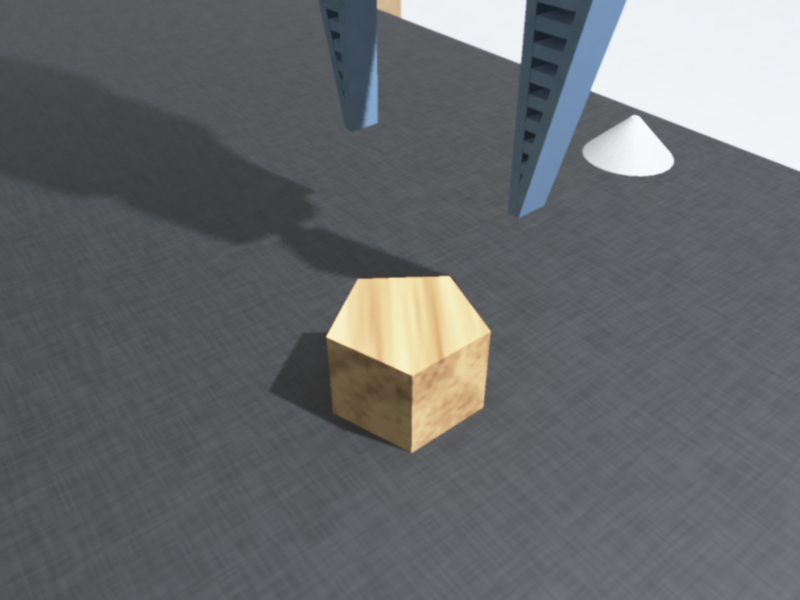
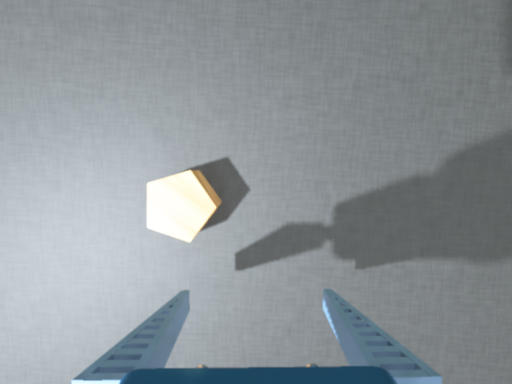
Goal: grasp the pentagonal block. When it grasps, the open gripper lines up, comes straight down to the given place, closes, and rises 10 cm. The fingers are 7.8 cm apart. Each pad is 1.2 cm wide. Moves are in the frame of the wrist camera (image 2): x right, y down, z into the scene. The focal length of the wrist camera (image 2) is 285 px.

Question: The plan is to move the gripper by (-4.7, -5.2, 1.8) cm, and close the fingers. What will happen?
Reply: It's held firmly, and lifts cleanly.

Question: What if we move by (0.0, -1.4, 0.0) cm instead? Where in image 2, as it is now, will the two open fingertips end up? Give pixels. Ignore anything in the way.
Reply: (189, 276) and (323, 274)

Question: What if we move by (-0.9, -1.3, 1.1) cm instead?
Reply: (179, 272) and (304, 271)
